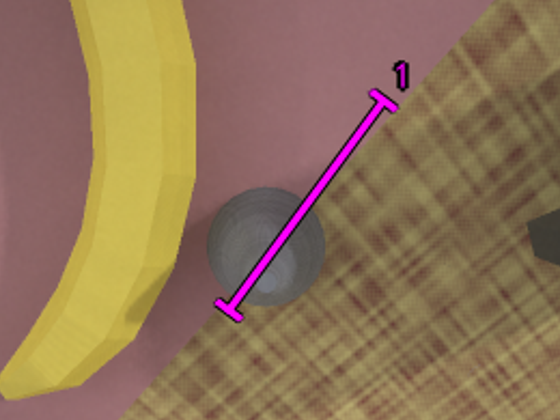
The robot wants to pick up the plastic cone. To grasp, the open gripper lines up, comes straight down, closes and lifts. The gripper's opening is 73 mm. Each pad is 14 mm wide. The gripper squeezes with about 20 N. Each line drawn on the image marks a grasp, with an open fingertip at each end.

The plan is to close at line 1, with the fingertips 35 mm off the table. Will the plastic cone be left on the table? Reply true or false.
false
